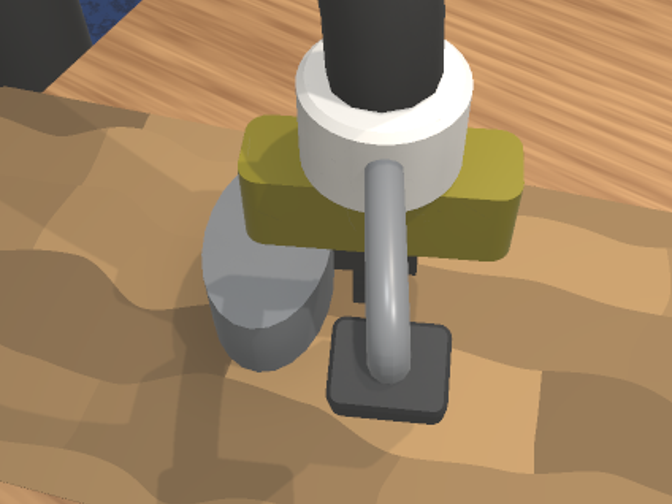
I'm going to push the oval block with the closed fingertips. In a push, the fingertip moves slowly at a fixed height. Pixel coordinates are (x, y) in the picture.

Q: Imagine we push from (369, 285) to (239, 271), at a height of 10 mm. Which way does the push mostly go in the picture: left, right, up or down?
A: left

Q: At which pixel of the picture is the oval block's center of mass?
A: (271, 261)

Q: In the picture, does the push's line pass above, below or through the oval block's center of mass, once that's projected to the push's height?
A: Through it

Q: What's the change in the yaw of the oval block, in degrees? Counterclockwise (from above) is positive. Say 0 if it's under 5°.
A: 0
